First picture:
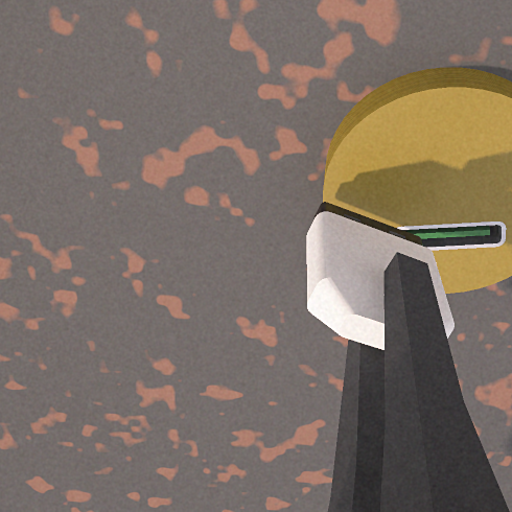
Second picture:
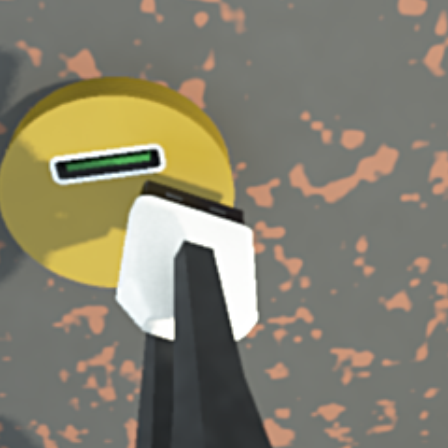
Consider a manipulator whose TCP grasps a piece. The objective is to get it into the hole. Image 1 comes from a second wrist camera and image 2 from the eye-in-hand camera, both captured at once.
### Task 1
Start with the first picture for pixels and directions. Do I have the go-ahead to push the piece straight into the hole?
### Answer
Not yet. Swing the piece's rear end 5° left and 6° away from the camera, pivoting on its leading end. Twist it 30° counterclockwise, as seen from its rear end. Shift the piece 18.7 mm right and 10.0 mm away from the camera. Then guide it straight in.
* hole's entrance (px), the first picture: (449, 236)
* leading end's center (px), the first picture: (368, 228)
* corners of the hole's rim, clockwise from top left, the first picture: (396, 230), (501, 224), (501, 243), (397, 248)
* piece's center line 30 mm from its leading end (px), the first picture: (382, 313)
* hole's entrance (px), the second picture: (107, 164)
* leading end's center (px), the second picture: (192, 202)
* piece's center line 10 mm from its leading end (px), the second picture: (190, 232)
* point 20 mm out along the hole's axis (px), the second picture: (101, 215)
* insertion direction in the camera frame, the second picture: [-0.04, -0.50, 0.87]
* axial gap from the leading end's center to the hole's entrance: 7.0 mm
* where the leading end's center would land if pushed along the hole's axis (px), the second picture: (191, 185)
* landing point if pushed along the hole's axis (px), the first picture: (368, 210)
